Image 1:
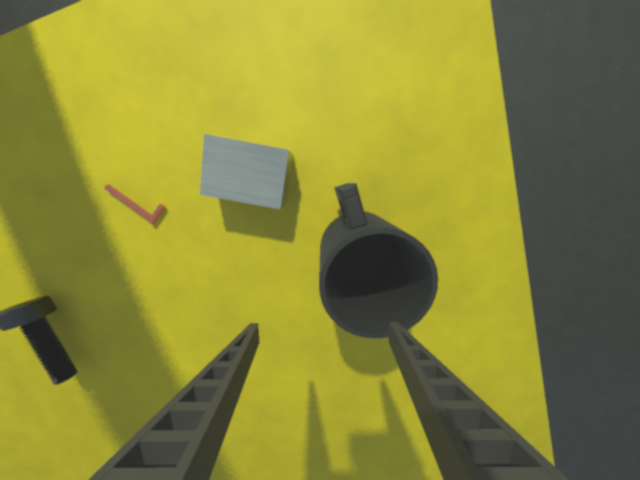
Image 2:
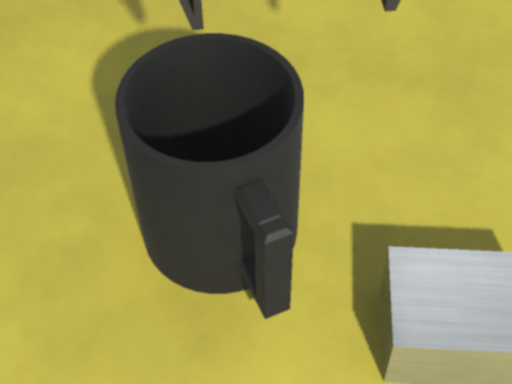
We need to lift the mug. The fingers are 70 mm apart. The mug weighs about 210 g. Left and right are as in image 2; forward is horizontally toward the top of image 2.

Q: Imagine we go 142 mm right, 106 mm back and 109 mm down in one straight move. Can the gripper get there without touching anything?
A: No.
